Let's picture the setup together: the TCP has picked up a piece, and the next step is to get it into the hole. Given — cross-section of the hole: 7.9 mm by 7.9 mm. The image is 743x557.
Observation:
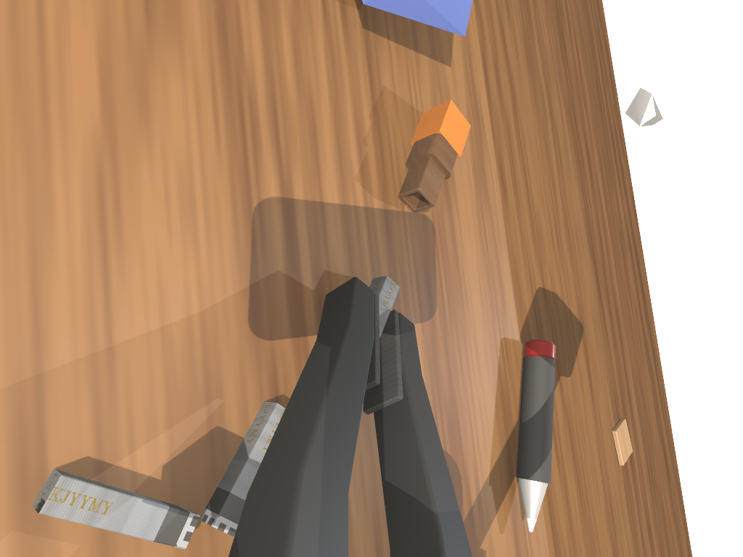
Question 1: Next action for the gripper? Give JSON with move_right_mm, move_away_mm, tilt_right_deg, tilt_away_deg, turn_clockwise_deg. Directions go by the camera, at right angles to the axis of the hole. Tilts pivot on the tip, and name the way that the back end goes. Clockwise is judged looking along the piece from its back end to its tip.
{"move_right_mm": 0.0, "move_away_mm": 0.1, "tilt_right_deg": 2, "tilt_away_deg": 1, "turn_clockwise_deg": 0}
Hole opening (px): (416, 201)
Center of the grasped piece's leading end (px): (386, 283)
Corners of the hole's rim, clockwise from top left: (402, 197), (418, 192), (430, 205), (414, 209)
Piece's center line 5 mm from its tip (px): (381, 294)
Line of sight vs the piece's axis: 61°
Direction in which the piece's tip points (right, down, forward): [0.35, -0.80, 0.49]
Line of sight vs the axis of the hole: 52°
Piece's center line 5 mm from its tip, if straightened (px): (381, 294)
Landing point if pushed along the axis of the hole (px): (416, 200)
